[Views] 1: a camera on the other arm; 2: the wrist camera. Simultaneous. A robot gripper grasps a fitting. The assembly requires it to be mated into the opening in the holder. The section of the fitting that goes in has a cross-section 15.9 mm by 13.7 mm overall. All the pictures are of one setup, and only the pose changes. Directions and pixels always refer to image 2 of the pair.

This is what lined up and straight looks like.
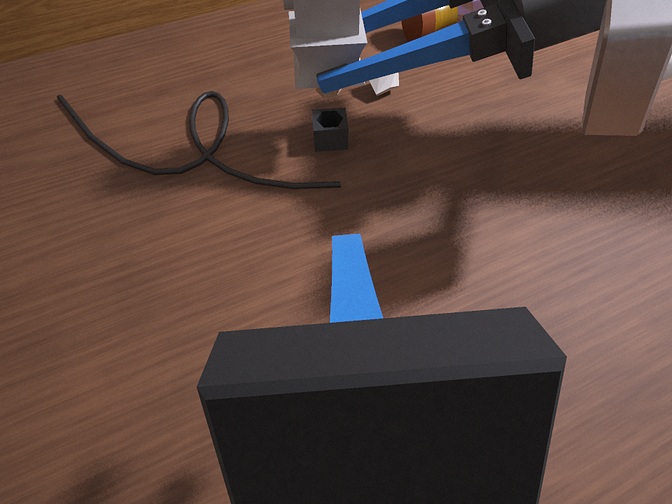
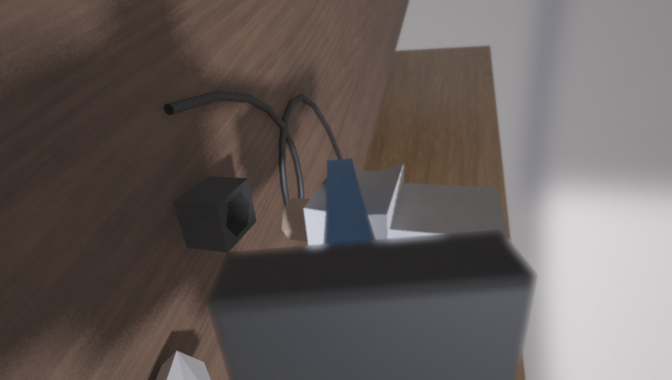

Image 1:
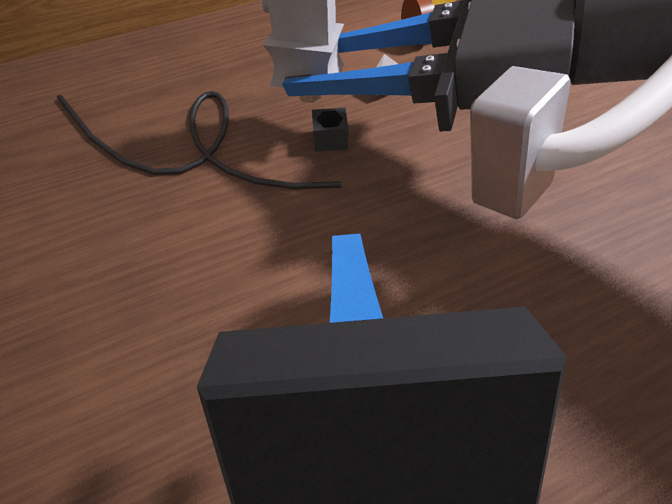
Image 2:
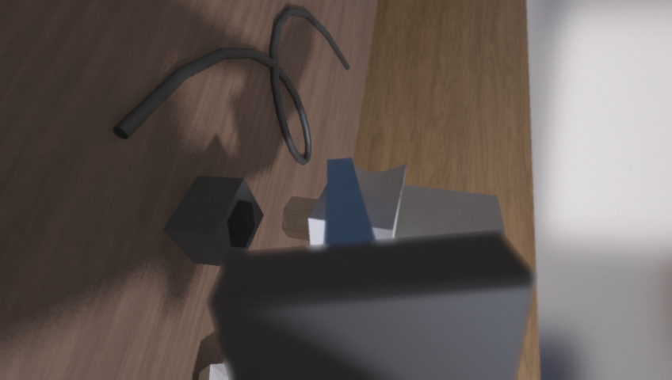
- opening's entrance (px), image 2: (242, 223)
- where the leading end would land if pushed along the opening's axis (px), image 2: (265, 214)

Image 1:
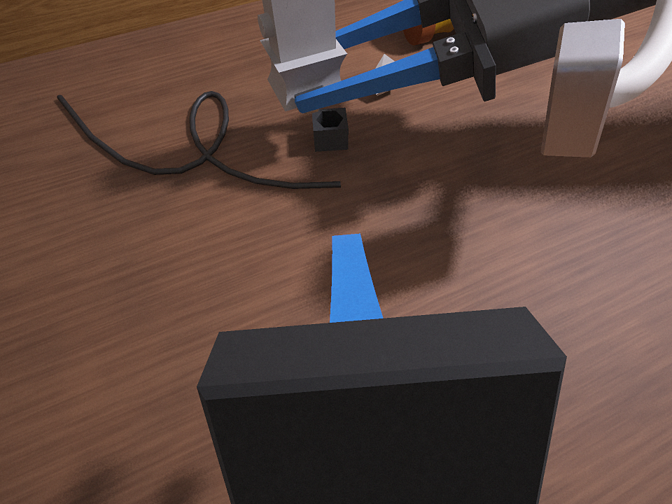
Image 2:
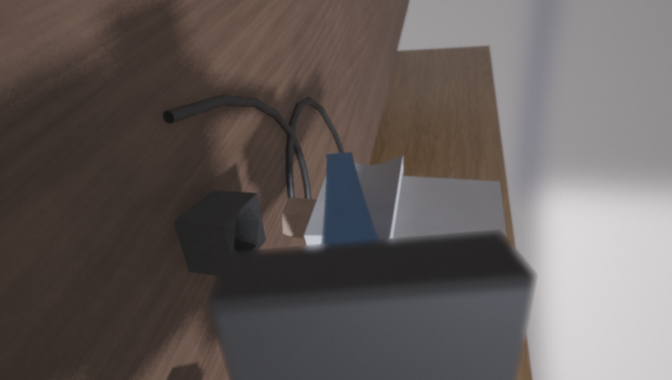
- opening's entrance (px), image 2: (247, 233)
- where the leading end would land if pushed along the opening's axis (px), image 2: (263, 215)
